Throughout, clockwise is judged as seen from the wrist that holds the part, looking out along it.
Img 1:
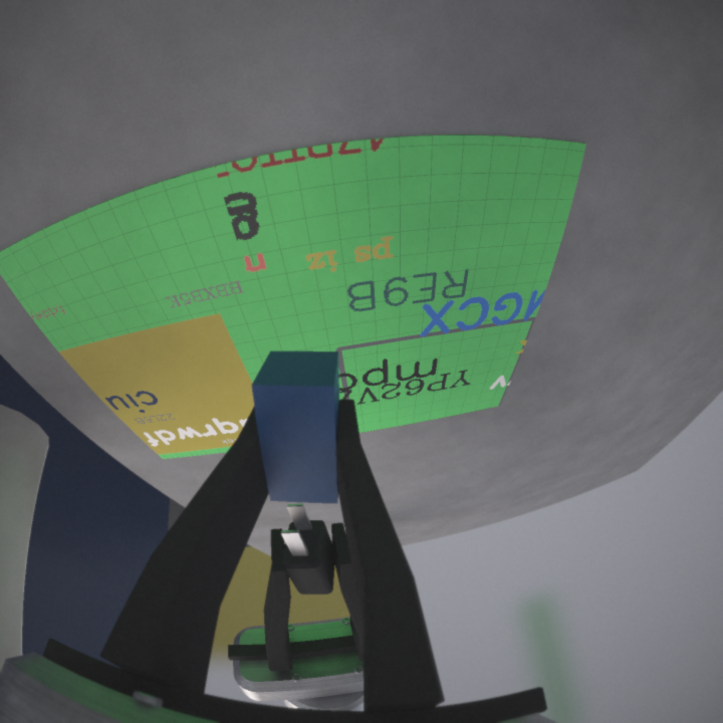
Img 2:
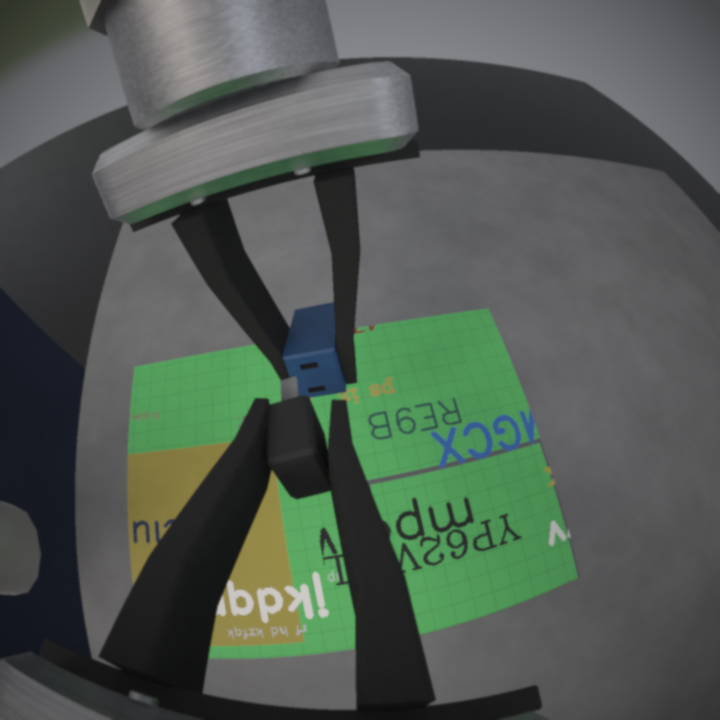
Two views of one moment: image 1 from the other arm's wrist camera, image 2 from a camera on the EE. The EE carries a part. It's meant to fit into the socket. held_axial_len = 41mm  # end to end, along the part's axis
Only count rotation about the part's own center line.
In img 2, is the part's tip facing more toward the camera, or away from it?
away
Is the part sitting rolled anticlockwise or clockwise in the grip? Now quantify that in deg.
anticlockwise, 13 deg
